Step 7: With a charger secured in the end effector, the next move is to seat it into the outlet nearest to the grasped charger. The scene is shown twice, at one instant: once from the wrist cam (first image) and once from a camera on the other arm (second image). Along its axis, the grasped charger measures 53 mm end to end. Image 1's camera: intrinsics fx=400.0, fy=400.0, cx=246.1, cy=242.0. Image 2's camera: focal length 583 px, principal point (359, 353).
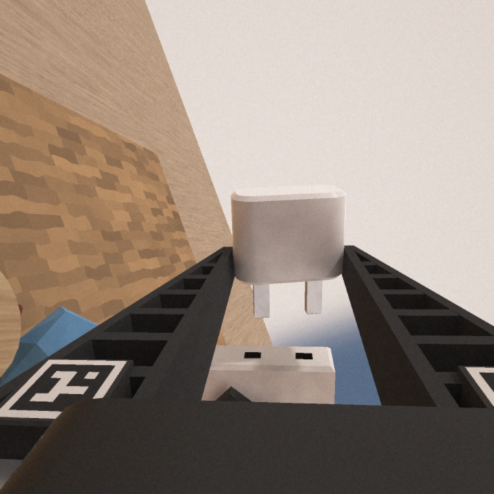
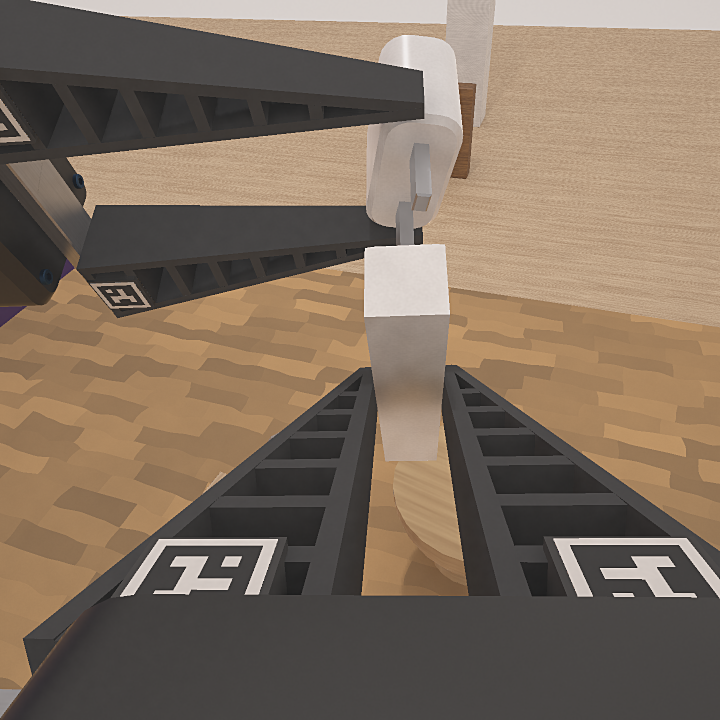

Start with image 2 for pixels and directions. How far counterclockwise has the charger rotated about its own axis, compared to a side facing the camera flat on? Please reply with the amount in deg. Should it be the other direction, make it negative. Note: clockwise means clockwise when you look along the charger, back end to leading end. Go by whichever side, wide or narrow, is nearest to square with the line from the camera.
13

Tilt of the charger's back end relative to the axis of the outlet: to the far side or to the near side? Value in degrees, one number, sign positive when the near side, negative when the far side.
1

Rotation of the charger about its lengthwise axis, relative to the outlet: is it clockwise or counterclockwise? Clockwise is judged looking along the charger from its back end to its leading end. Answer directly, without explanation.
Counterclockwise

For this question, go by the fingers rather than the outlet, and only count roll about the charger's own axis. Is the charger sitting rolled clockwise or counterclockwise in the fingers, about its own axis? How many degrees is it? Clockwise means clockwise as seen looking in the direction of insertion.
Counterclockwise, 12°

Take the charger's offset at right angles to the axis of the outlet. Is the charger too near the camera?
Yes

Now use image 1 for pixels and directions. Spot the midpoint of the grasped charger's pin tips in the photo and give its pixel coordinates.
(287, 314)

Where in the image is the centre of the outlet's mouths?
(278, 355)

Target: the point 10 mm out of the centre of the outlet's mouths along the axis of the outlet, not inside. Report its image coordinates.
(277, 334)

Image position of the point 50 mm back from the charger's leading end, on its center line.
(287, 196)

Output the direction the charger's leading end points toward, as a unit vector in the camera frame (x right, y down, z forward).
[0.03, 0.96, 0.29]

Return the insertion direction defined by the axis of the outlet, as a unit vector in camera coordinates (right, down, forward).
[0.04, 0.96, 0.29]

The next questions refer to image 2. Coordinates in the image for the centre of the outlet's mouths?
(405, 298)

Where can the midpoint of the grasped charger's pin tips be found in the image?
(412, 232)

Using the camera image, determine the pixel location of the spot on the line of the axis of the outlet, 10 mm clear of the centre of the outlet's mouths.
(404, 267)

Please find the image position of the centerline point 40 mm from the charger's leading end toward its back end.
(409, 127)

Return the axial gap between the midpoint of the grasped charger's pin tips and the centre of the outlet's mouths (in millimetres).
18.4 mm

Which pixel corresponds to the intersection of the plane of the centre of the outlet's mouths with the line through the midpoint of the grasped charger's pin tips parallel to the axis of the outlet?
(415, 288)

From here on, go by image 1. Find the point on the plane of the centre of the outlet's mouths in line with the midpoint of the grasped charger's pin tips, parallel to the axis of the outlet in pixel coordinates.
(287, 352)
